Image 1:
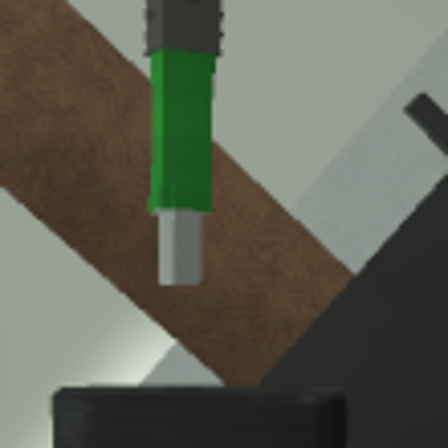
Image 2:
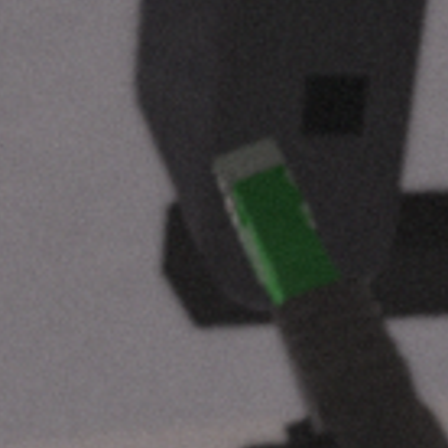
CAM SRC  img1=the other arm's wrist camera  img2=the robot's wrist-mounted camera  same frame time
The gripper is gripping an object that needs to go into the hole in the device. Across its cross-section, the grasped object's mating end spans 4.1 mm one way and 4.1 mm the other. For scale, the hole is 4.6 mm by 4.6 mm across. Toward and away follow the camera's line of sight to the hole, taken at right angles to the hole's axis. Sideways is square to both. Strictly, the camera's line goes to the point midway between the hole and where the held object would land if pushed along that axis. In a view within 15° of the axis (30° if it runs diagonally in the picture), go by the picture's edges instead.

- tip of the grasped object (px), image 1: (179, 284)
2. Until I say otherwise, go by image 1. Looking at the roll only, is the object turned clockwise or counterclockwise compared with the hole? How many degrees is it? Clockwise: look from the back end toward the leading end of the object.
23 degrees counterclockwise
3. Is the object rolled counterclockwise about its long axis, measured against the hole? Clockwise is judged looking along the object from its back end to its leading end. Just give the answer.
yes
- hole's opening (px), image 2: (334, 105)
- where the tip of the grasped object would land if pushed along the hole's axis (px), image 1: (177, 385)
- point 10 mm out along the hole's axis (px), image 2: (366, 153)
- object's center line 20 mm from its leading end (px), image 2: (307, 294)
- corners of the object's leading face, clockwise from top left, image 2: (215, 159), (267, 139), (282, 186), (231, 206)
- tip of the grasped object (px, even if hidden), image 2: (249, 173)
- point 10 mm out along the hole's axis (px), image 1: (186, 310)
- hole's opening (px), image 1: (184, 390)
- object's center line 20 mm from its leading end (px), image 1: (182, 128)
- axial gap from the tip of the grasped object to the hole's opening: 13 mm
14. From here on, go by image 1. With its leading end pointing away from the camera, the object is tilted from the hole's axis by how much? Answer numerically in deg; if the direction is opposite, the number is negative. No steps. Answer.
-1
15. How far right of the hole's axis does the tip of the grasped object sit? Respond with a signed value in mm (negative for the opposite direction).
-1
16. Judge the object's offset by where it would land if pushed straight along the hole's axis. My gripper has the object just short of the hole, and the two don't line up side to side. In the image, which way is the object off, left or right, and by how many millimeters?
Left, 1 mm
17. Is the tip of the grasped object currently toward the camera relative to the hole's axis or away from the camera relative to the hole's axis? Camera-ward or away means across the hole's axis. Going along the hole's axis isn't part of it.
away
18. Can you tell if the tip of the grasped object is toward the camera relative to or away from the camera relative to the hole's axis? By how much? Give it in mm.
9 mm away
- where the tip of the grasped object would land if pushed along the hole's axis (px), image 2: (214, 107)
